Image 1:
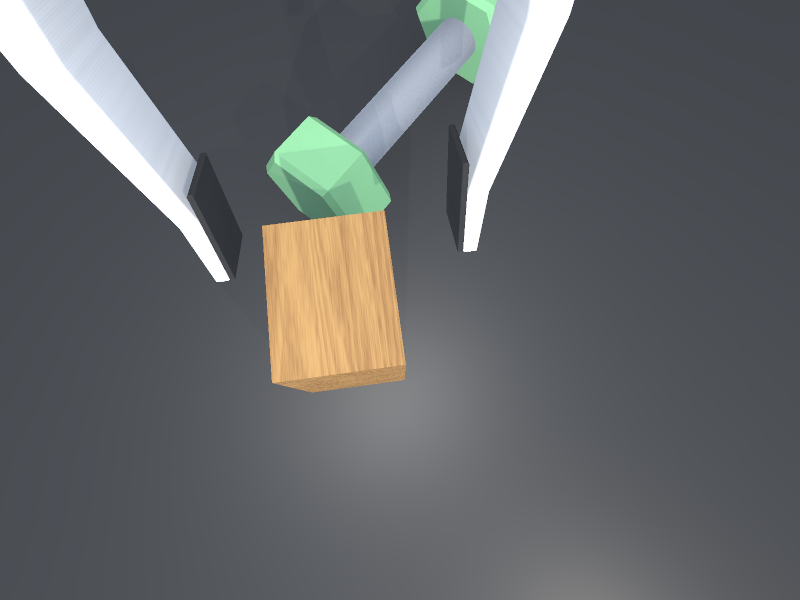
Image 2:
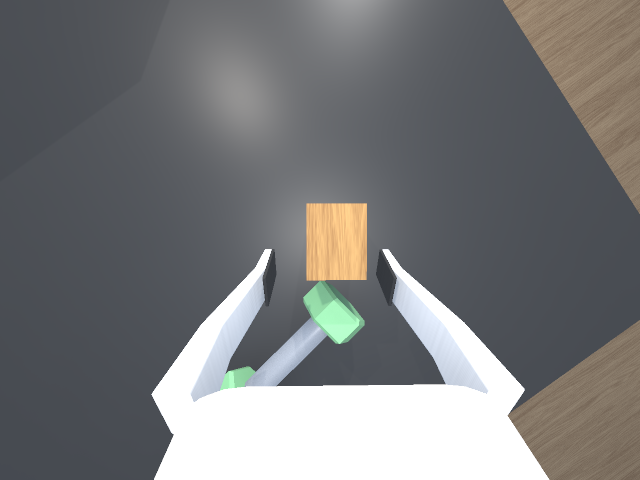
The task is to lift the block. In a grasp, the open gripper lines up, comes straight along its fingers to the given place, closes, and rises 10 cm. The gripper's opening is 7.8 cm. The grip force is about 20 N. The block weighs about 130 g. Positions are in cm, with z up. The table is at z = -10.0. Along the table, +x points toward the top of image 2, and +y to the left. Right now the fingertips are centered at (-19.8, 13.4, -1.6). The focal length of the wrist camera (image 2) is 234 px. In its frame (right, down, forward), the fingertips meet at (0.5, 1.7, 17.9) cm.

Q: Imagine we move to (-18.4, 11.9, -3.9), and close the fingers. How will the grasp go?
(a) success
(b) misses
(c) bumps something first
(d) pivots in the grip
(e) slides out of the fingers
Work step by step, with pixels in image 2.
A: Open fingertips: (297, 243) and (387, 243)
Their height above the table: 6.1 cm
Way in: clear.
The fingers overlap it by 2.0 cm from their tips.
Width at the pads: 4.8 cm
Once gripped, the pads press on it head-on.
Weight: about 130 g
Center of mass: (333, 240)
The pads can hold that.
Answer: a

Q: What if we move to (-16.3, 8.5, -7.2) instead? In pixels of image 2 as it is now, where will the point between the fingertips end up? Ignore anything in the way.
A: (372, 220)

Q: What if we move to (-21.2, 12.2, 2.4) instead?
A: (351, 294)

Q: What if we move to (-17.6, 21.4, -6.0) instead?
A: (240, 233)

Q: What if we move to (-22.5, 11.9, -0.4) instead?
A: (348, 301)
